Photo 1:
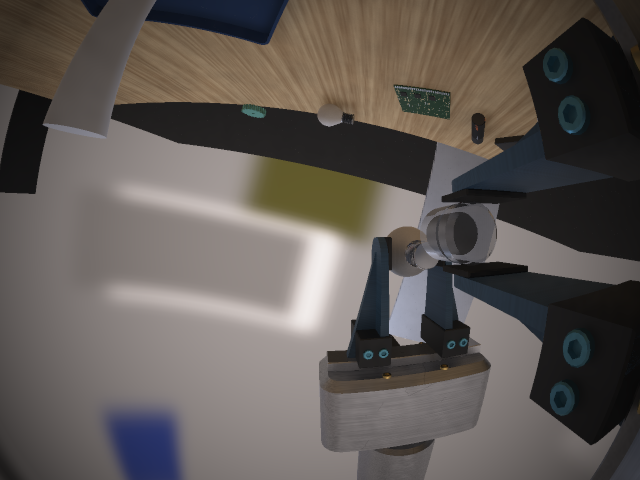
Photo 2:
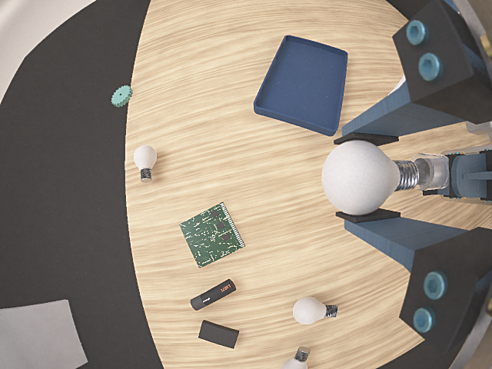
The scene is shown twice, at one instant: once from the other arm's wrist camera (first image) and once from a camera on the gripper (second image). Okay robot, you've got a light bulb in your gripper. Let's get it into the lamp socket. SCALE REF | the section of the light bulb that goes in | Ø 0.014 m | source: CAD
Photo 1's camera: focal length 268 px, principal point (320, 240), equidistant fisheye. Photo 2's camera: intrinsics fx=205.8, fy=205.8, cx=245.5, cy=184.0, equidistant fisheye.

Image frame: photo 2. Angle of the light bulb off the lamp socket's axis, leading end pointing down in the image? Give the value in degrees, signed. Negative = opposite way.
-1
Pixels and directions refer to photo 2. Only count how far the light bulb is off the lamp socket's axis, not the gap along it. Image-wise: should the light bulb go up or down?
Up
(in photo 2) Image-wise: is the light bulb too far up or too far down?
Too far down
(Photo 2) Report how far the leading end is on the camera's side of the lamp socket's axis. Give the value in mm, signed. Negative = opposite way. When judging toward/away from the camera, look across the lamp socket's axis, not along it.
10.0
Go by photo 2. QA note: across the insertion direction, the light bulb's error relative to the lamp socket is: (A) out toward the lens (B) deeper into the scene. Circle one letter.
A
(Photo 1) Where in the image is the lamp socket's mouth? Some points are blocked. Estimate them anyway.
(443, 233)
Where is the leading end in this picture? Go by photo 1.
(427, 255)
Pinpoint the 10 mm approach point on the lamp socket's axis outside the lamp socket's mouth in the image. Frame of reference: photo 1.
(433, 234)
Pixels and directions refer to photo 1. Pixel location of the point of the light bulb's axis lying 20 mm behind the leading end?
(413, 252)
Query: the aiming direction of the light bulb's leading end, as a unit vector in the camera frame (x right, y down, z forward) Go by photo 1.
[-0.01, 0.01, -1.00]
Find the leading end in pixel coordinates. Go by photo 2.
(409, 175)
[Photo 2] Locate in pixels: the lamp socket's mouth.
(420, 171)
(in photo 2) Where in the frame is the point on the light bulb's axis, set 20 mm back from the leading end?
(378, 176)
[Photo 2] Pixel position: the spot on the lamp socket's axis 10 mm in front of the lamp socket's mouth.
(409, 171)
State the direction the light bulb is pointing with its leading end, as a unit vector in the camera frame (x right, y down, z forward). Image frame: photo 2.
[1.00, -0.05, 0.03]
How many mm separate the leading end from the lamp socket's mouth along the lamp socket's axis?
20.8 mm
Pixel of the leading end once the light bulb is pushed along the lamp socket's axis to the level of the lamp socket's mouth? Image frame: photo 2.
(433, 174)
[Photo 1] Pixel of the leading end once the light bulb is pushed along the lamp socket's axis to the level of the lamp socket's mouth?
(447, 258)
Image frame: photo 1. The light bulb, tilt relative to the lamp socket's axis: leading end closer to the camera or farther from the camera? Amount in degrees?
1° closer
